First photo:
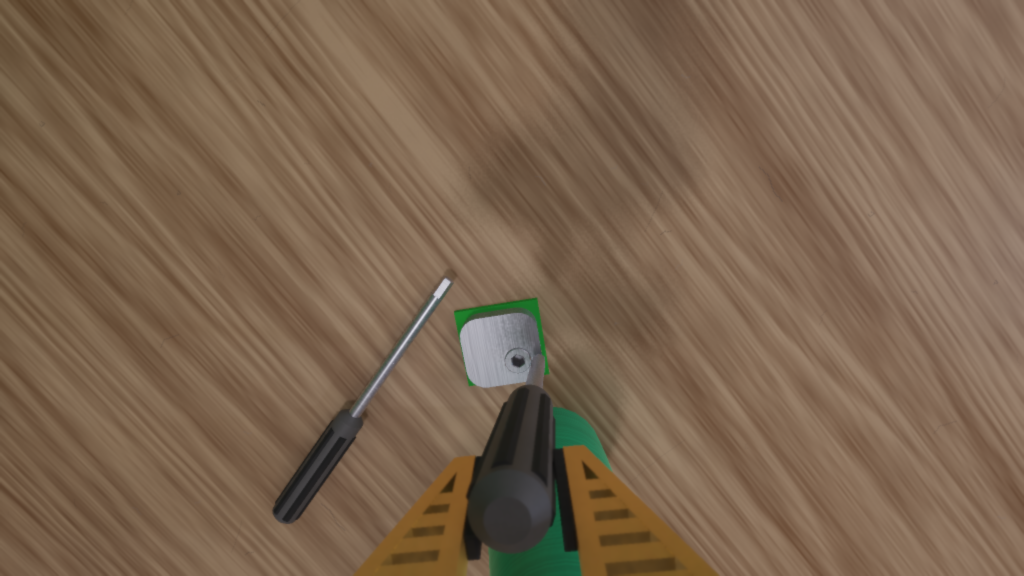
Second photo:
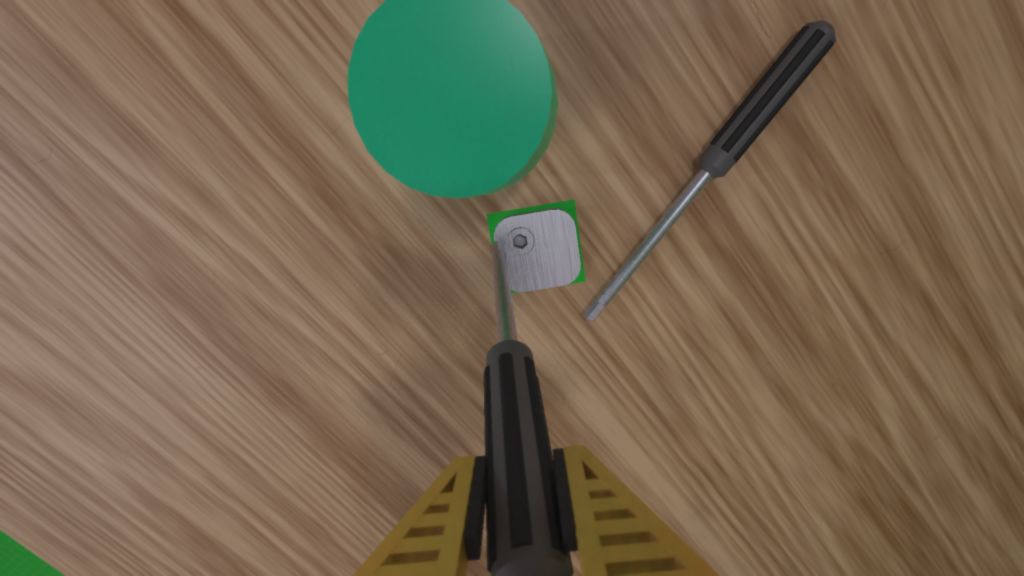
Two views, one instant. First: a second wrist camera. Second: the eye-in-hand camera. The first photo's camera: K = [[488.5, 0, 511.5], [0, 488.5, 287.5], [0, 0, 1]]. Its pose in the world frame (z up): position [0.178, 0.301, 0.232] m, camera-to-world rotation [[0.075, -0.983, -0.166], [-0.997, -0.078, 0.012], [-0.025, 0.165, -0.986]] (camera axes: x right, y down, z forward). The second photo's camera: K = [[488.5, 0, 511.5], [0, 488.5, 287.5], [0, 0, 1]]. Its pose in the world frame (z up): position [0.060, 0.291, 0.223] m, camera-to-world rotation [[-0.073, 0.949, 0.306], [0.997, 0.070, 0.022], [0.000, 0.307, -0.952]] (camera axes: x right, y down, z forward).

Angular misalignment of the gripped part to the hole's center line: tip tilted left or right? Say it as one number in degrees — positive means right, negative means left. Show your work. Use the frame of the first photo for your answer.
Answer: Tip at (539, 359)
50 mm back along its center line: (534, 382)
If it were straight, that would be at (544, 412)
The difference has a component of 8.5 px left
At about 2.77 px/mm, that's 8.5 / 2.77 = 3.1 mm
Its rear end leans asin(3.1 / 50) = 4° that way, so its tip points right
Answer: 4

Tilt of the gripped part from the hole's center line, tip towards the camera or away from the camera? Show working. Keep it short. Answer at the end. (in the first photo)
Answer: If it were straight, the gripped part would be seen about 22° from end-on
It's seen about 9° from end-on
Its rear end leans 22 - 9 = 13° towards the camera, so its tip points away from the camera
Answer: away

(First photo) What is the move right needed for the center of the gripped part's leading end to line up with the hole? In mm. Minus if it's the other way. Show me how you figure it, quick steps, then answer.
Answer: Tip at (539, 359), hole at (517, 361)
Gap along the axis ≈ 2.6 mm
Pushed straight in, it lands at (538, 357)
Its miss has a component of 21.1 px right
Scale that way ≈ 2.14 px/mm
Offset = 21.1 / 2.14 = 9.9 mm
Answer: -9.9
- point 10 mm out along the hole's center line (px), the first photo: (517, 369)
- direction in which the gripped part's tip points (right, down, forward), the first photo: [0.09, -0.01, 1.00]
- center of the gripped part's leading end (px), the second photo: (498, 246)
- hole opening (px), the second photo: (520, 241)
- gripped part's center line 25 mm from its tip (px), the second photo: (500, 270)
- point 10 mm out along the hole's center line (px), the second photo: (520, 245)
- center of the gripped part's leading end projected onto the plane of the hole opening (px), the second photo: (498, 245)

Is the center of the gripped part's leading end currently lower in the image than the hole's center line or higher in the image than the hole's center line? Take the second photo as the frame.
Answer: lower
